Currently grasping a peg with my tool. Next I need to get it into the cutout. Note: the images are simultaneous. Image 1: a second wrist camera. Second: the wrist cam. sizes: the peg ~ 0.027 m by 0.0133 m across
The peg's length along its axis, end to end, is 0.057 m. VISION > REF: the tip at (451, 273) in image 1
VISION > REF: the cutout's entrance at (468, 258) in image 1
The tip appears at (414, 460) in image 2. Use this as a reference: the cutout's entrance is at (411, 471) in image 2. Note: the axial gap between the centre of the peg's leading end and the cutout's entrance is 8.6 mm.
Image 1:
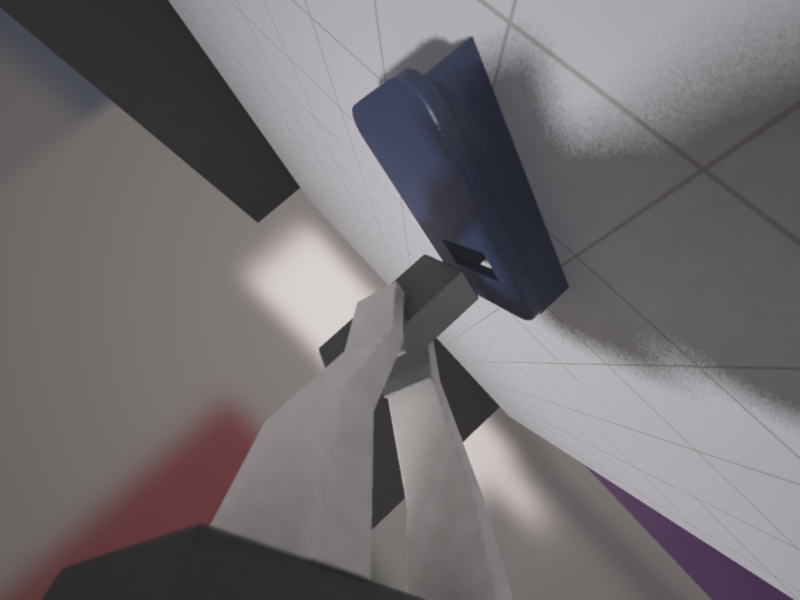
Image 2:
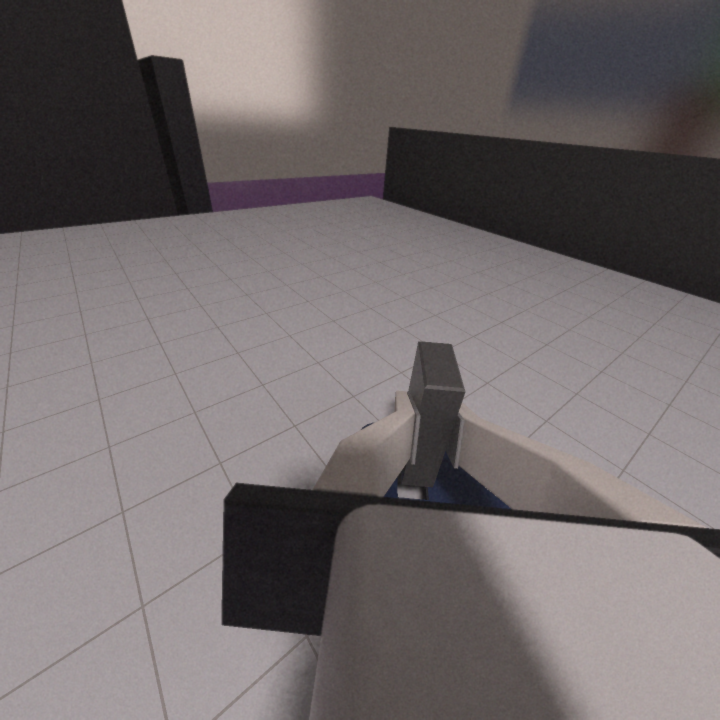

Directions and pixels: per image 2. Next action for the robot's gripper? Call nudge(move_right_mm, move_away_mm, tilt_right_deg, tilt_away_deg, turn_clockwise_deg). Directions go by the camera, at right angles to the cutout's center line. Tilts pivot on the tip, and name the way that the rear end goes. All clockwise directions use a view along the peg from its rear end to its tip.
nudge(-0.2, -0.1, 0, 0, 0)
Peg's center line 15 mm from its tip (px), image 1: (421, 300)
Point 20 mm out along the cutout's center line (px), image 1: (429, 294)
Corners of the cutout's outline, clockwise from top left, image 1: (441, 238), (483, 253), (499, 282), (456, 263)
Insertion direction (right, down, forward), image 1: [0.74, -0.67, 0.08]
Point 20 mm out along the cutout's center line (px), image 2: (418, 444)
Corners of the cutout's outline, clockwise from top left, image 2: (396, 446), (423, 448), (429, 500), (397, 497)
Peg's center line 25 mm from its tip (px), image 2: (424, 423)
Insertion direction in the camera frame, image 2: [-0.05, 0.80, 0.59]
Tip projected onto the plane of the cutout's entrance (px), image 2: (411, 471)
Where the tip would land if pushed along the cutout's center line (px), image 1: (467, 258)
